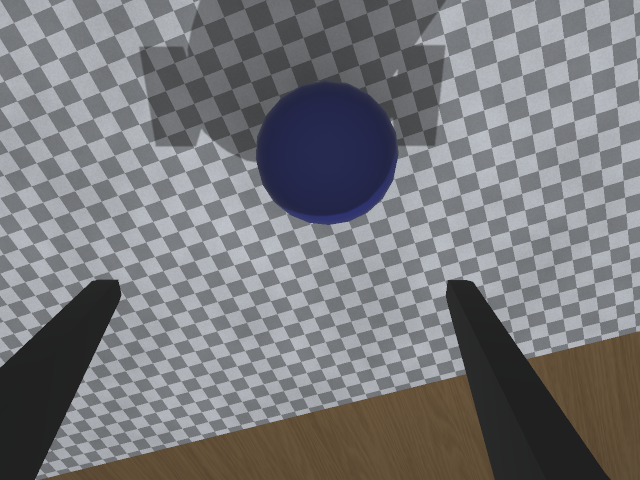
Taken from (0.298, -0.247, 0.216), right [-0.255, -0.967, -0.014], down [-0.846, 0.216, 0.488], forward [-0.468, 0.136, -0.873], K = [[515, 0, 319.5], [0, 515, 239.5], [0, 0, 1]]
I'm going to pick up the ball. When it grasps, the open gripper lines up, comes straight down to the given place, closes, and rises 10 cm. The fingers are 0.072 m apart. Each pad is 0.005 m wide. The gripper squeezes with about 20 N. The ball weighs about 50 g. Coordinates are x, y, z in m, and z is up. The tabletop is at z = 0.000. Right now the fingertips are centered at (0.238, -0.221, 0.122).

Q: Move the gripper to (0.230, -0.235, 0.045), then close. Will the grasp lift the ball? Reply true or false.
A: false

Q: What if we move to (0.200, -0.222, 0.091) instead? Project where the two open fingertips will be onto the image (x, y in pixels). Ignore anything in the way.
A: (211, 330) and (445, 331)
